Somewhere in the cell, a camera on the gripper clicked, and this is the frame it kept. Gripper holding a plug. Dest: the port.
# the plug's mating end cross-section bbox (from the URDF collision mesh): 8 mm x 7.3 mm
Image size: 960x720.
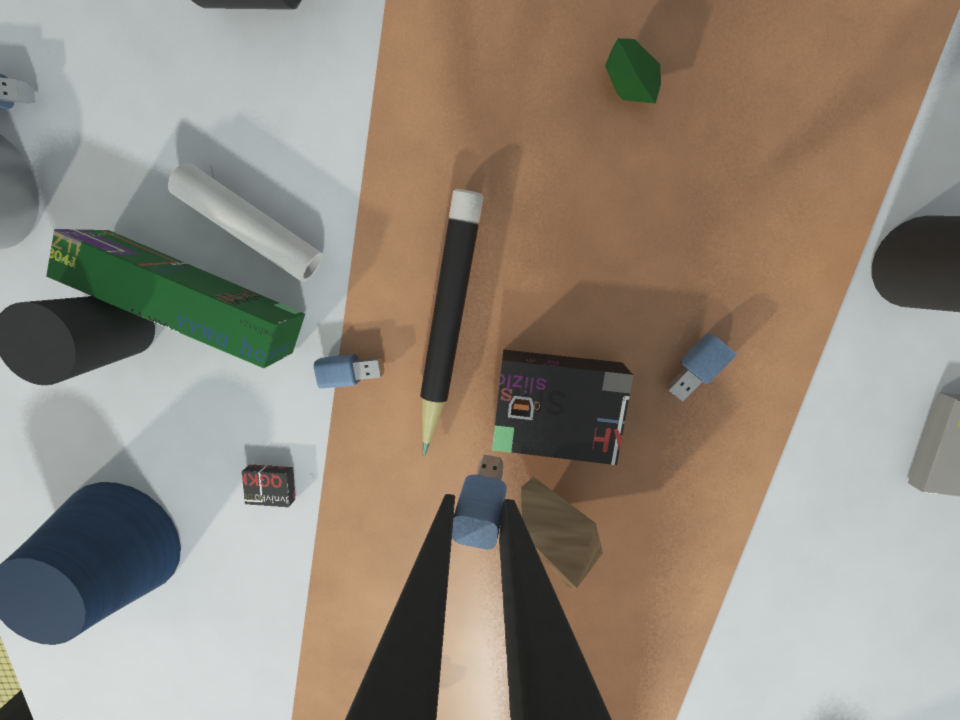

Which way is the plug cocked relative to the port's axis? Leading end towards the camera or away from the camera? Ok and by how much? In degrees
towards, 16°
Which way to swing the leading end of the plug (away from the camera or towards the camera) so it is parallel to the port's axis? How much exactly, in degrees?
away, 16°
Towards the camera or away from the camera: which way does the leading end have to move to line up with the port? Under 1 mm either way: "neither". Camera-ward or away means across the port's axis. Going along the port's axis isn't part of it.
towards
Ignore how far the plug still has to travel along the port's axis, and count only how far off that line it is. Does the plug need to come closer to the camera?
Yes.
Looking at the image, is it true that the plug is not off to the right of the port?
Yes
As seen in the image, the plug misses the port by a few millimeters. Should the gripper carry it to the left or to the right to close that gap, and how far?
To the right, 10 mm
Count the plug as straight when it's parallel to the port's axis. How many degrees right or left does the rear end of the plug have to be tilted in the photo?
7° right.
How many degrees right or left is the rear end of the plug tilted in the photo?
7° left.
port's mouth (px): (521, 407)
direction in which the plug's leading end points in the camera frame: [0.20, -0.49, 0.85]
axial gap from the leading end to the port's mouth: 46 mm
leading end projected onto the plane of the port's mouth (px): (496, 414)
